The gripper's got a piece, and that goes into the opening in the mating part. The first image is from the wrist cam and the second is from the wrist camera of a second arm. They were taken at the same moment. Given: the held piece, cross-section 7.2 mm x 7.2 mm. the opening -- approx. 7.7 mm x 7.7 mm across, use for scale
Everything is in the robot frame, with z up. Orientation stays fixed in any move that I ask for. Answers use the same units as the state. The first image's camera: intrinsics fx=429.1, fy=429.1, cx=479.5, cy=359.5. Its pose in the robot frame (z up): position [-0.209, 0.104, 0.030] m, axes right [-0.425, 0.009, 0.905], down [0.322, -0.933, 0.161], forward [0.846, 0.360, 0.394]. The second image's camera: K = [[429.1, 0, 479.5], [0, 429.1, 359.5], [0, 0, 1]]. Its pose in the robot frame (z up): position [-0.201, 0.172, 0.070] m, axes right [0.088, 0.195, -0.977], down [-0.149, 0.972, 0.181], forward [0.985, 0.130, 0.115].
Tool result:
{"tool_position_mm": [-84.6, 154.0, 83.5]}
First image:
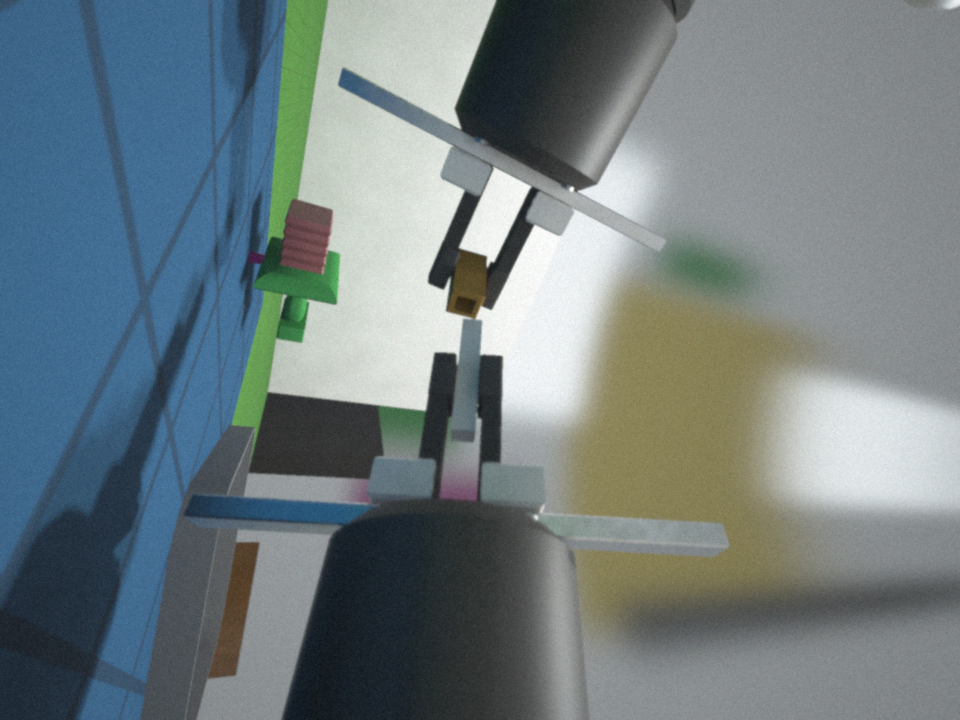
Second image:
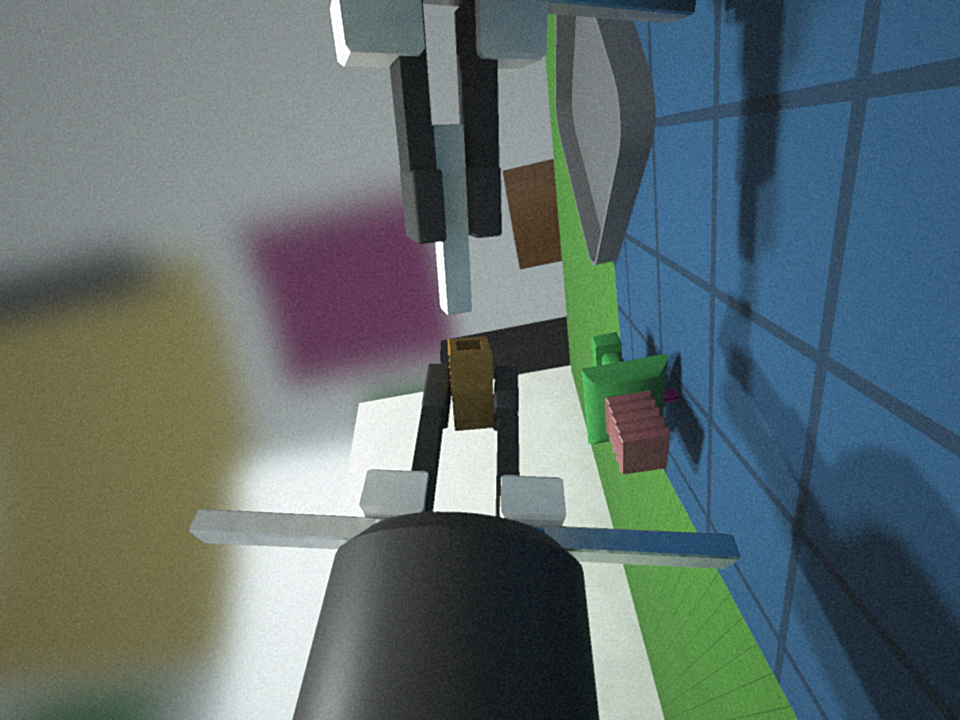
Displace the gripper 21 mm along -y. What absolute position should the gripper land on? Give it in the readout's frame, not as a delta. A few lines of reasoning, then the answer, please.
Now at [-84.6, 154.0, 83.5]
Move by [0.0, -21.0, 0.0]
x: -84.6 + 0.0 = -84.6
y: 154.0 - 21.0 = 133.0
z: 83.5 + 0.0 = 83.5
Final answer: [-84.6, 133.0, 83.5]
